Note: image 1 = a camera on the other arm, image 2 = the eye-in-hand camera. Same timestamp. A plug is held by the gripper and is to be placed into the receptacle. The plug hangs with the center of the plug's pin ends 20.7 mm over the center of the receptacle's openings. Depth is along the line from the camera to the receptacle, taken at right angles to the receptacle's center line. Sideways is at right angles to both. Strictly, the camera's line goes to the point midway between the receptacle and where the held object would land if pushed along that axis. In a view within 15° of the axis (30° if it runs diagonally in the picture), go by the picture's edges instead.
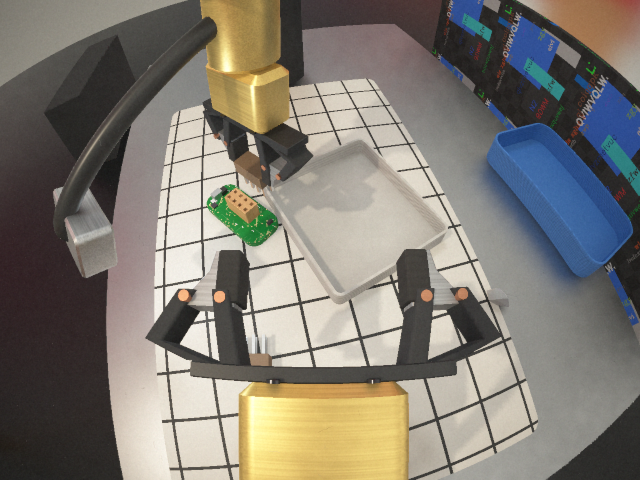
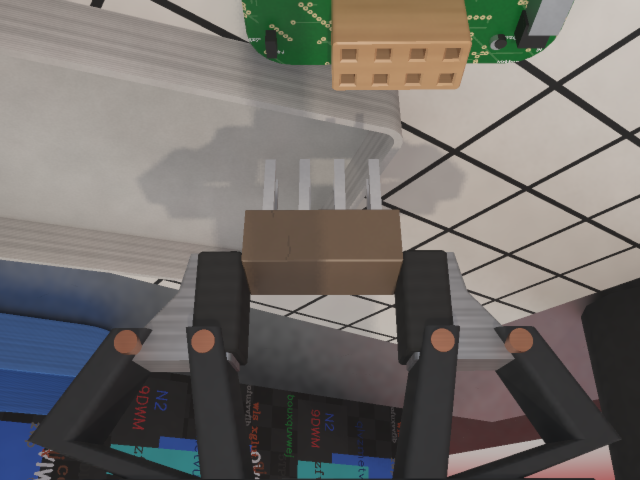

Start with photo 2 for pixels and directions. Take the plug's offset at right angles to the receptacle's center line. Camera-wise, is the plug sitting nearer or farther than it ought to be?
farther
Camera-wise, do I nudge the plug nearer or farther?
nearer
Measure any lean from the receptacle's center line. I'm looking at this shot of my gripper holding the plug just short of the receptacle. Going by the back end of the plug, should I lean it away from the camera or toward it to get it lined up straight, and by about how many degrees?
Away from the camera, 2°
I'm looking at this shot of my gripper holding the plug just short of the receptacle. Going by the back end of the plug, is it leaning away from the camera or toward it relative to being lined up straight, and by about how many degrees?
Toward the camera, 2°
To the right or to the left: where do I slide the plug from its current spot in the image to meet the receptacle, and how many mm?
To the right, 19.5 mm
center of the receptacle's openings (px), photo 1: (240, 199)
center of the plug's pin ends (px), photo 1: (259, 186)
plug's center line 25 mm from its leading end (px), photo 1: (254, 167)
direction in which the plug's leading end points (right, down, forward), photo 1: [0.03, 0.50, 0.87]
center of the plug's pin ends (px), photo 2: (322, 172)
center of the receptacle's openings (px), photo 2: (398, 68)
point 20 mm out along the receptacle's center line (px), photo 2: (405, 134)
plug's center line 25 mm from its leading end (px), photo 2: (322, 264)
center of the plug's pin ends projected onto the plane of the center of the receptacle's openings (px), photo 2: (321, 106)
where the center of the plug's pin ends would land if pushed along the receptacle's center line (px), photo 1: (263, 200)
